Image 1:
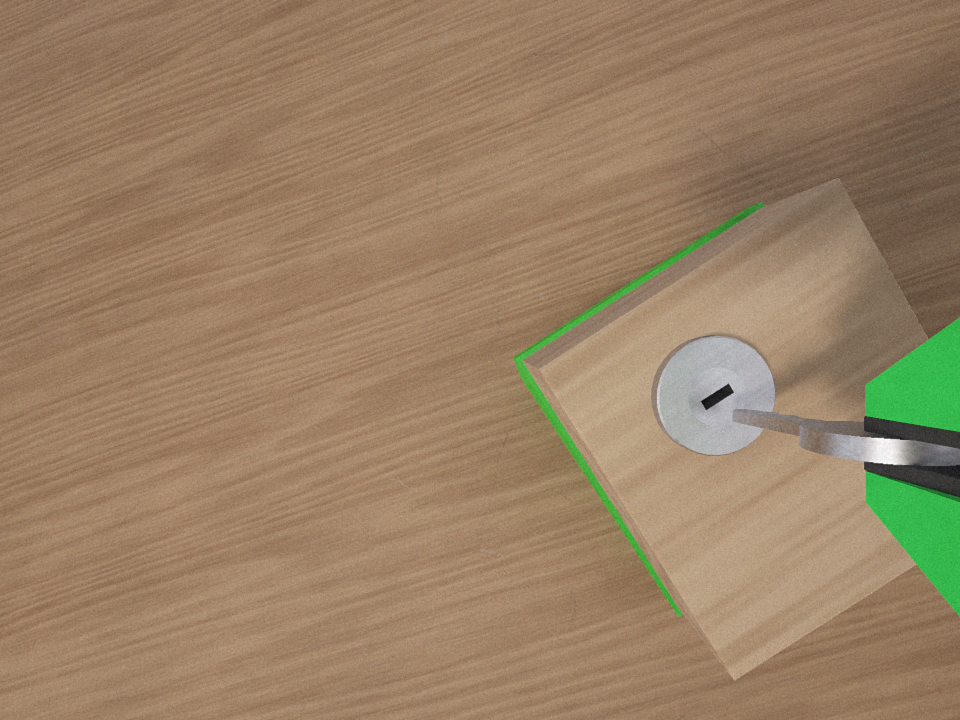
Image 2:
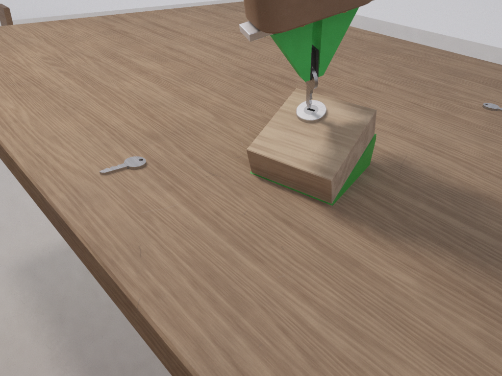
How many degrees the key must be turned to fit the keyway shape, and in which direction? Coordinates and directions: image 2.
33° counterclockwise
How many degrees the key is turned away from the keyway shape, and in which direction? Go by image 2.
33° clockwise
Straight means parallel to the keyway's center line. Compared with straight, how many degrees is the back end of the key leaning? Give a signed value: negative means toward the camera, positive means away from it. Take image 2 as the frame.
-2°
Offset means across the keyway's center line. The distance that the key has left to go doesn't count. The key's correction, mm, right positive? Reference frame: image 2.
1.7 mm
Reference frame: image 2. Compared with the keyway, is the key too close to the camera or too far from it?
Too close
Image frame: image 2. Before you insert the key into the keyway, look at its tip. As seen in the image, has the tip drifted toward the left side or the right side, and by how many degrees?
The left side, 5 degrees
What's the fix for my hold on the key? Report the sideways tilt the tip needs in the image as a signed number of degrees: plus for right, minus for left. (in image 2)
5°
